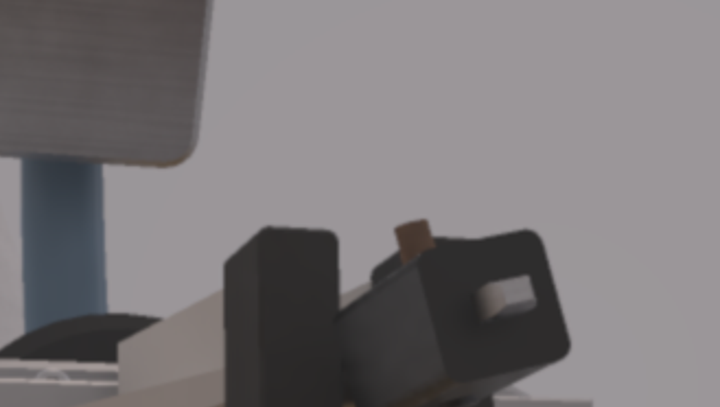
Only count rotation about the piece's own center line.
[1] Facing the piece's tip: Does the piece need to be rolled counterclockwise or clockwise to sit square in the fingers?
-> Clockwise
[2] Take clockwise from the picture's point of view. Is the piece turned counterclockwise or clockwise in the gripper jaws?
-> Counterclockwise
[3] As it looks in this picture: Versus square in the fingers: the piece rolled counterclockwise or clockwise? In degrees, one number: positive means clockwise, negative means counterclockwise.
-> -14
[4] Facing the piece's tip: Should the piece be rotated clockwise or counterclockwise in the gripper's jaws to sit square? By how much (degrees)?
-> Clockwise, 14 deg
